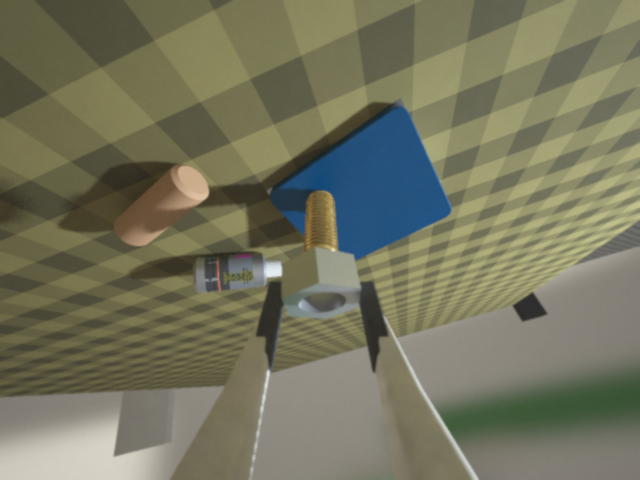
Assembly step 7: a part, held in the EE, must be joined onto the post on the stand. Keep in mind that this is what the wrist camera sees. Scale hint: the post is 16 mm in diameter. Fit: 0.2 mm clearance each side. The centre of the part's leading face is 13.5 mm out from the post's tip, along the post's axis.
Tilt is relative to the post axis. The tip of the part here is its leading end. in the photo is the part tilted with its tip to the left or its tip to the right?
left
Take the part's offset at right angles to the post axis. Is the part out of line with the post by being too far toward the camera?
Yes
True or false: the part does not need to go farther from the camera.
False
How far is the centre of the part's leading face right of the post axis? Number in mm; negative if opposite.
-1
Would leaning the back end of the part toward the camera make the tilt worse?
No
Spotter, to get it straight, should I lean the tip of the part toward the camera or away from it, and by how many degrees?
Away from the camera, 12°
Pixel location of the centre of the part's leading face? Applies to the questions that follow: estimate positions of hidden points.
(319, 269)
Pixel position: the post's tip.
(320, 259)
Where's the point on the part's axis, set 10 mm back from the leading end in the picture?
(321, 293)
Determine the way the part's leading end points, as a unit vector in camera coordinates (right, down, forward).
[-0.10, -0.79, 0.61]
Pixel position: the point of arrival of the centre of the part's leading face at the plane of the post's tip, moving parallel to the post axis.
(319, 245)
